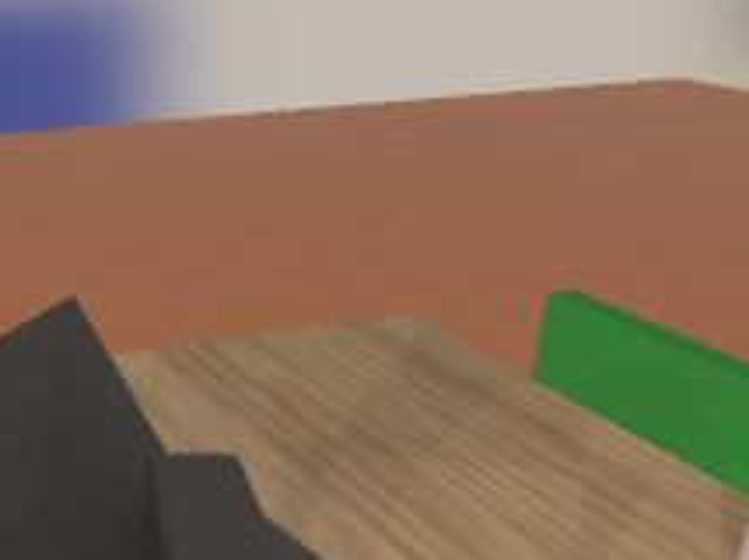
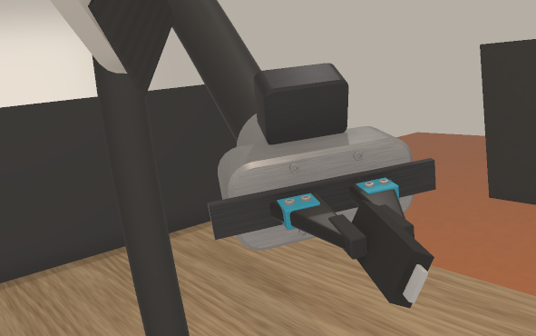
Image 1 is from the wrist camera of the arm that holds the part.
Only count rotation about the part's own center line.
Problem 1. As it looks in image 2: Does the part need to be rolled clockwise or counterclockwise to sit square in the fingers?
counterclockwise

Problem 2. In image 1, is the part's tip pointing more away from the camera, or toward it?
away

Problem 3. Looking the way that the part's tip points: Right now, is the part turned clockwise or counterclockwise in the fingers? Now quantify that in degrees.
counterclockwise, 30°

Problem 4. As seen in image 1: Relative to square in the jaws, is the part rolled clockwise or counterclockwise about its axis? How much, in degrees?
counterclockwise, 30°
